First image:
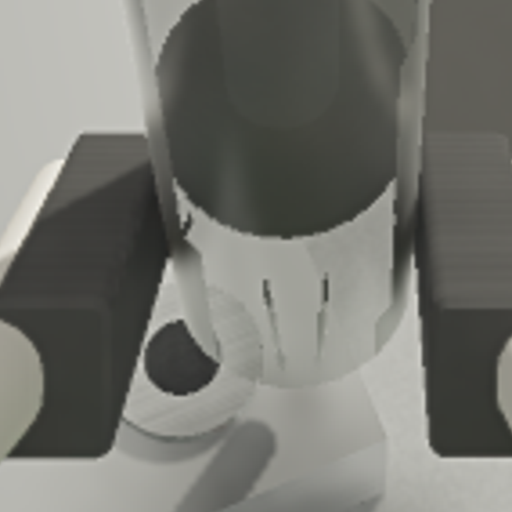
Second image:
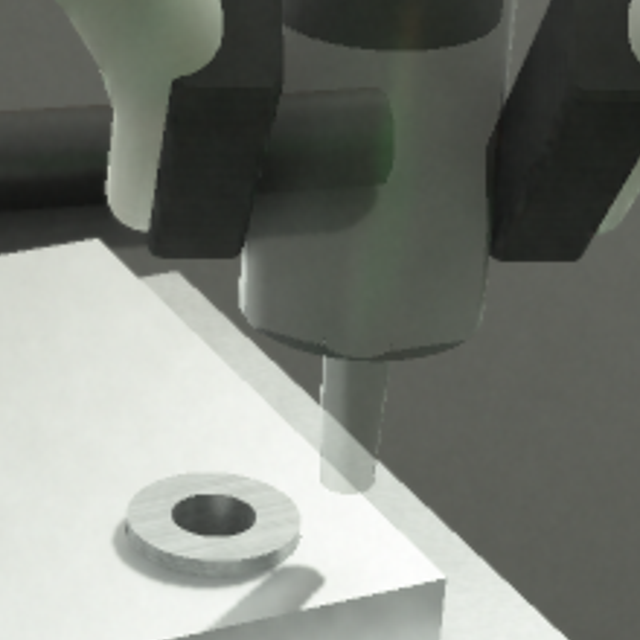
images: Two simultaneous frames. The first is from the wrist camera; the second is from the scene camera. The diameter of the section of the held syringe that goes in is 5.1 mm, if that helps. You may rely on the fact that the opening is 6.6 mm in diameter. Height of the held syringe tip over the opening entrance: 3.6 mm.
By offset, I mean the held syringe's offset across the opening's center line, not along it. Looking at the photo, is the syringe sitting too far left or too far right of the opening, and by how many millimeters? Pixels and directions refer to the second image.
Too far right, 10.0 mm
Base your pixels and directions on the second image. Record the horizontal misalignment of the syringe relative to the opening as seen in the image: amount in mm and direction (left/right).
10.0 mm right
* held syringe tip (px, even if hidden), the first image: [299, 348]
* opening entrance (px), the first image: [182, 357]
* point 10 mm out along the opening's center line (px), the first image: [173, 309]
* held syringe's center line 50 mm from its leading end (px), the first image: [279, 27]
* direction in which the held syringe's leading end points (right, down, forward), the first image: [-0.03, 0.60, 0.80]
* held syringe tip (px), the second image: [346, 481]
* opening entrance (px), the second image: [213, 515]
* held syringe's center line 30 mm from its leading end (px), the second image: [376, 115]
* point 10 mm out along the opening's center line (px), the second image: [219, 401]
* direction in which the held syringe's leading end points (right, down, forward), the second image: [-0.01, 0.85, 0.52]
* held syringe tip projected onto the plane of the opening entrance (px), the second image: [343, 521]
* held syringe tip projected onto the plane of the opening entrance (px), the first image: [300, 365]
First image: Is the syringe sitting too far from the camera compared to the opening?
No
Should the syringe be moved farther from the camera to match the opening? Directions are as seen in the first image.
Yes
